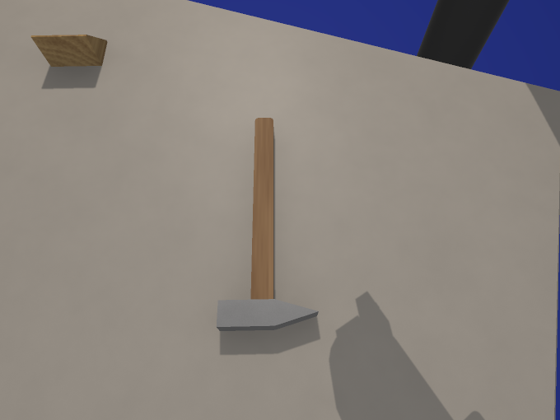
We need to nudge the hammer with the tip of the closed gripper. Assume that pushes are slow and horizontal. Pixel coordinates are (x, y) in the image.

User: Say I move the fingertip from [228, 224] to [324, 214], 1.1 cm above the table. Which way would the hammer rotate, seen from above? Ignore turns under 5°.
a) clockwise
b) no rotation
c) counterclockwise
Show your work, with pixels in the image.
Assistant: In the image, it goes mostly right.
The center of mass is at [259, 298].
The push's line passes above the center of mass.
Pushing right, above the center of mass, turns it clockwise.
Answer: a
